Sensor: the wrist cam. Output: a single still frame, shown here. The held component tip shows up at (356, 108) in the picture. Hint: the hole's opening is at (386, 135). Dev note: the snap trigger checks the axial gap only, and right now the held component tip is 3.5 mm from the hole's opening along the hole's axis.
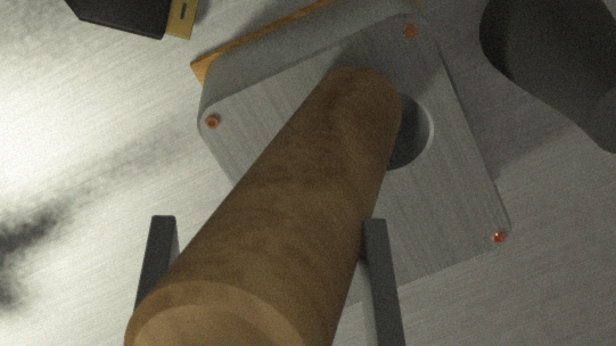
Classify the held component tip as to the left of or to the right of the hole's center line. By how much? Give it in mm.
left, 5.9 mm
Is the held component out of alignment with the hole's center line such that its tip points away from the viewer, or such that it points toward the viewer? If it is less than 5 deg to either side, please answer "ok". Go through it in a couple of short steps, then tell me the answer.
Tip at (356, 108)
50 mm back along its center line: (318, 180)
If it were straight, that would be at (385, 217)
The difference has a component of 47.4 px toward the viewer
At about 4.01 px/mm, that's 47.4 / 4.01 = 11.8 mm
Its back end leans asin(11.8 / 50) = 14° that way, so its tip points away from the viewer
So: away
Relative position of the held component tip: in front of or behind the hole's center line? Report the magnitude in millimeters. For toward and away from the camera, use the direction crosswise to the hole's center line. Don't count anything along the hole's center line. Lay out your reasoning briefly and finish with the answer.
Tip at (356, 108), hole at (386, 135)
Gap along the axis ≈ 3.5 mm
Pushed straight in, it lands at (354, 103)
Its miss has a component of 39.7 px toward the viewer
Scale that way ≈ 3.12 px/mm
Offset = 39.7 / 3.12 = 12.7 mm
So: in front, 12.7 mm
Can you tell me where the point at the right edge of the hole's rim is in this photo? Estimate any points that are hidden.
(429, 122)
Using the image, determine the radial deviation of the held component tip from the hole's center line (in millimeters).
14.0 mm
